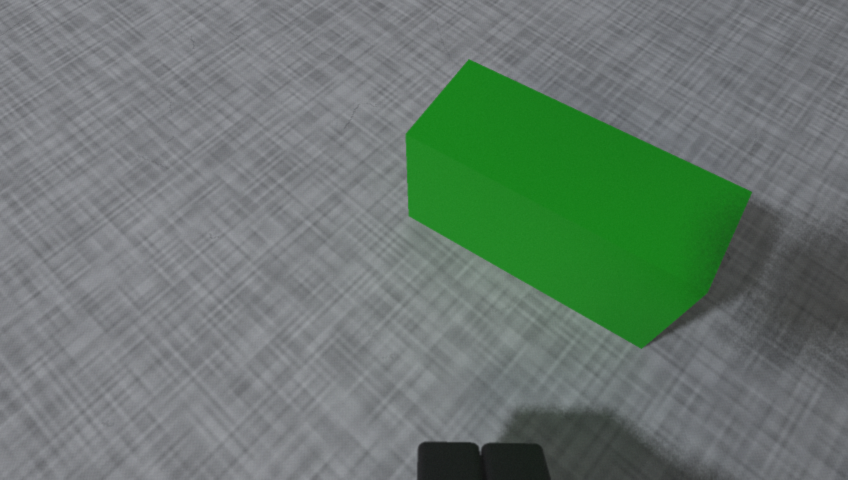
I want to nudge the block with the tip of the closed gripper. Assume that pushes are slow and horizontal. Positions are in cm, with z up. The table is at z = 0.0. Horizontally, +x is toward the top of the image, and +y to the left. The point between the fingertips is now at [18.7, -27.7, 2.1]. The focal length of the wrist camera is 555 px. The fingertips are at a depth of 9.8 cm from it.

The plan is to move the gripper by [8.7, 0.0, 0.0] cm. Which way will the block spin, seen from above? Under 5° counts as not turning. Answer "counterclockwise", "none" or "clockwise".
clockwise
